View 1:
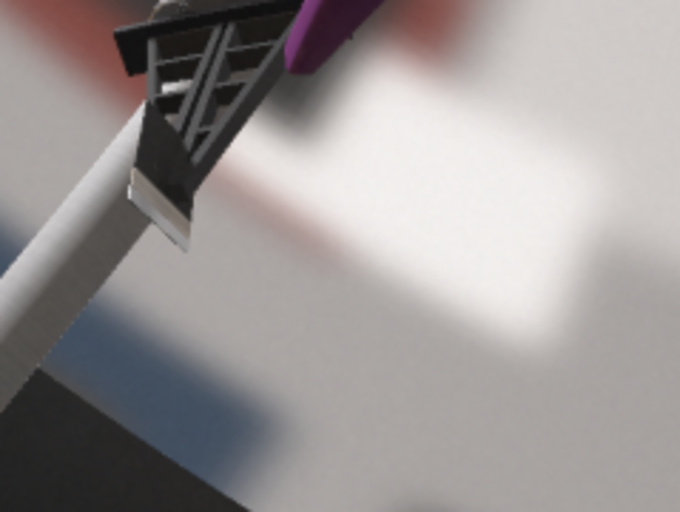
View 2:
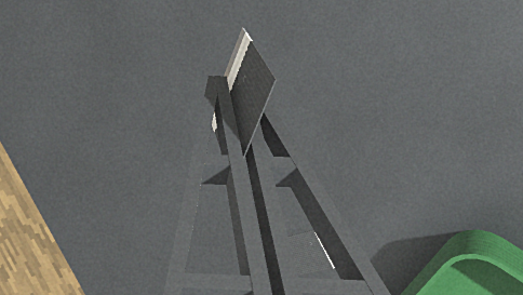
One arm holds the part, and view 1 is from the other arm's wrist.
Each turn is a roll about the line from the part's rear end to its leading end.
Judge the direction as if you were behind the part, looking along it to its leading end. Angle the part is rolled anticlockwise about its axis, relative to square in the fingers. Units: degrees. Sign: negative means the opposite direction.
-15
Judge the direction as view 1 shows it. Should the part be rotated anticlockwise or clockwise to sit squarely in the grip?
clockwise
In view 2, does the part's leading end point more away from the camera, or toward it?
away
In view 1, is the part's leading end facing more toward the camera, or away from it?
toward
